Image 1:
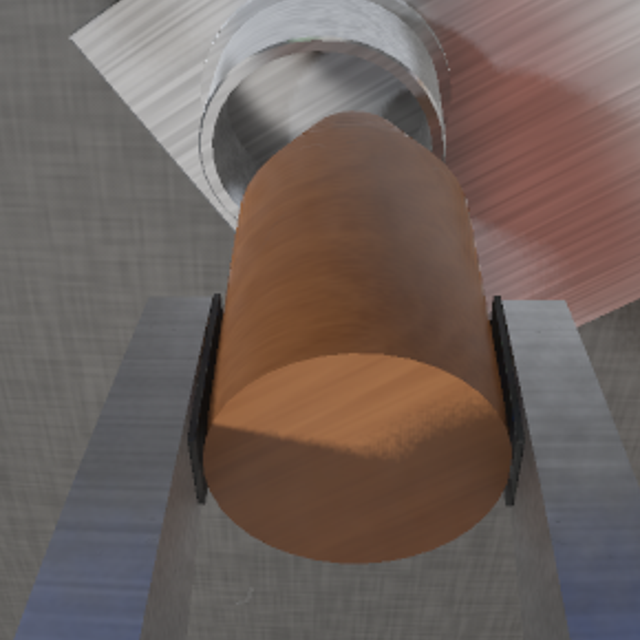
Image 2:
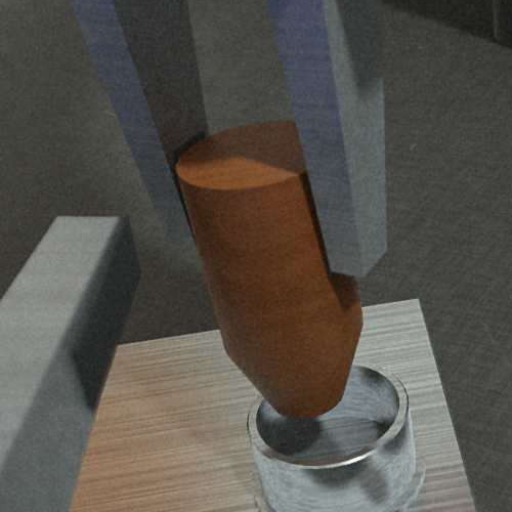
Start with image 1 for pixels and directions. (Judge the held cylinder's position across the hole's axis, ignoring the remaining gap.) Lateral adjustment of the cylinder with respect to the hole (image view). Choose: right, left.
Left
